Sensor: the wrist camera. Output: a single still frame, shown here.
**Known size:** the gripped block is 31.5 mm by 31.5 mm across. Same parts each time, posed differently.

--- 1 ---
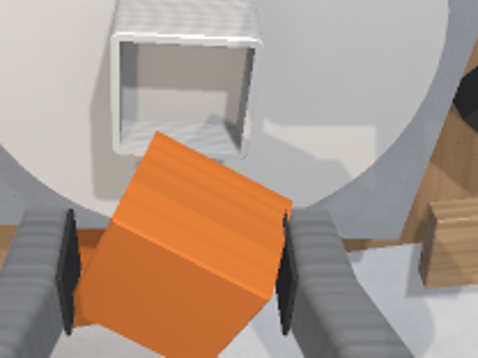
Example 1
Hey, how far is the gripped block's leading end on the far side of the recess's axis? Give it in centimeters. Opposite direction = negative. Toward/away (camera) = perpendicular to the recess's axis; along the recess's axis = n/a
0.55
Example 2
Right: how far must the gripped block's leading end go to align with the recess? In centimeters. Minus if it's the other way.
-0.24
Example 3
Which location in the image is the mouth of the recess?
(183, 101)

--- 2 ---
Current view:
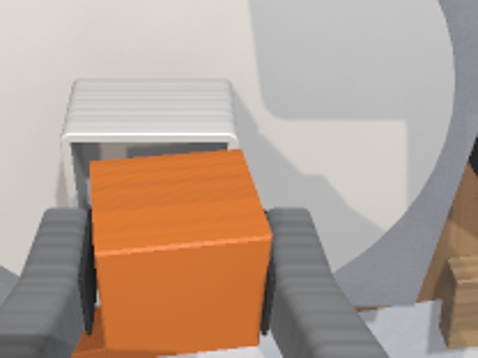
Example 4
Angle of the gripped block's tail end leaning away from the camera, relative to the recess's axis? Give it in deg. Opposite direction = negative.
-2
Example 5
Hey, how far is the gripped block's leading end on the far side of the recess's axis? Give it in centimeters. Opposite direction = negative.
0.04
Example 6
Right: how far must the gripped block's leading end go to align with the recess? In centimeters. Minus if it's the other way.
-0.36
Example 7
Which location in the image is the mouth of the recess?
(151, 200)

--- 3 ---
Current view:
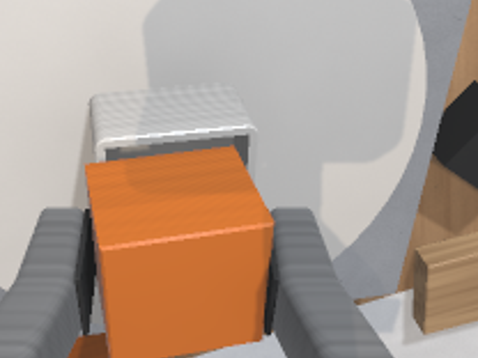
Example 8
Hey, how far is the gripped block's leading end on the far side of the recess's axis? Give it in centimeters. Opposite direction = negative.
-0.52
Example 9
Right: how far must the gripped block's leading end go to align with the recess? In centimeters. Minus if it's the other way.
0.46
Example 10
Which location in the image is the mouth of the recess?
(178, 199)

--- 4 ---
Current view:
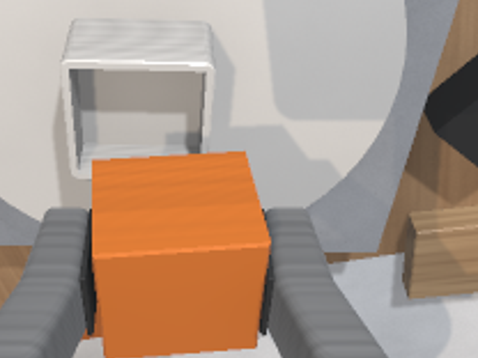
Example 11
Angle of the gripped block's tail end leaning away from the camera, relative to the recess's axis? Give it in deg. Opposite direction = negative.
0
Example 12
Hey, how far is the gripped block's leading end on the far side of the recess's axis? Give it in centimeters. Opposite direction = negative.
0.07
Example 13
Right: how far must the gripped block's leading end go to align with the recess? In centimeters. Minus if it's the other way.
-0.83
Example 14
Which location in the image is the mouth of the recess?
(138, 126)

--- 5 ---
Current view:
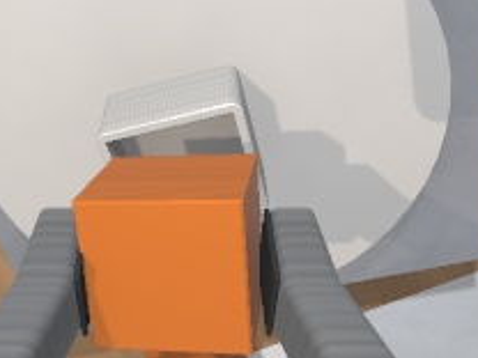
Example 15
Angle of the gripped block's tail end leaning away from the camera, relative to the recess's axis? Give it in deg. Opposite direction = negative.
-14
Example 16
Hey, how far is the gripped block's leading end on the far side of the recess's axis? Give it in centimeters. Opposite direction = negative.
-0.55
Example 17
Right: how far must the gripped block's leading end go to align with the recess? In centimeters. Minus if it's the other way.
-0.12
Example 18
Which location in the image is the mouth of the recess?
(186, 180)

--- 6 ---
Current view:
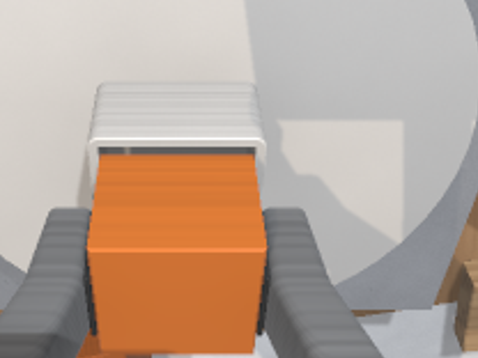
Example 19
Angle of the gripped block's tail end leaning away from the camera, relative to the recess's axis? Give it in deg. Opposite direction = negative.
0
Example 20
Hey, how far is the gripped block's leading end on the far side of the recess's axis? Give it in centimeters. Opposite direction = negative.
0.00
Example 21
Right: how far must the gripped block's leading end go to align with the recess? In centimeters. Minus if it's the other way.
0.00
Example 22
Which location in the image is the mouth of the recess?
(176, 205)

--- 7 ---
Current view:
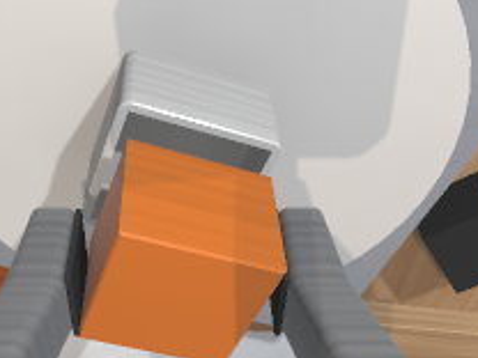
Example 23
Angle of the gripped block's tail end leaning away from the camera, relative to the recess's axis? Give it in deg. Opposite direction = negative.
0
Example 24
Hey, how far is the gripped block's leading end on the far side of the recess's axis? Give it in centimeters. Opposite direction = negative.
0.06
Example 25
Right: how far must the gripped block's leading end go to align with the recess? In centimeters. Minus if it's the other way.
0.02
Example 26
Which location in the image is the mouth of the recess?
(177, 186)

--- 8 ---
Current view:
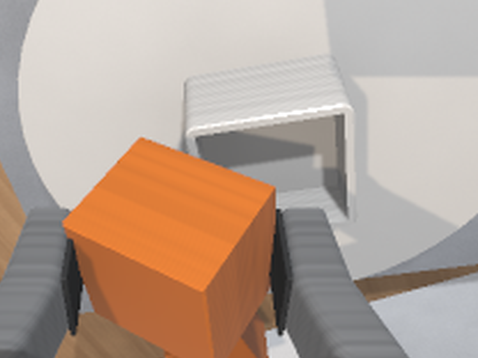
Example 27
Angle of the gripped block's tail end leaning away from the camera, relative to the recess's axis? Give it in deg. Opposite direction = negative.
4
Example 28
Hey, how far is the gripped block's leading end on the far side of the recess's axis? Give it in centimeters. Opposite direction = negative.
-0.47
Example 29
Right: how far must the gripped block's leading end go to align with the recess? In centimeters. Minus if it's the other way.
1.52
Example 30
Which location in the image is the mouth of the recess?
(275, 181)
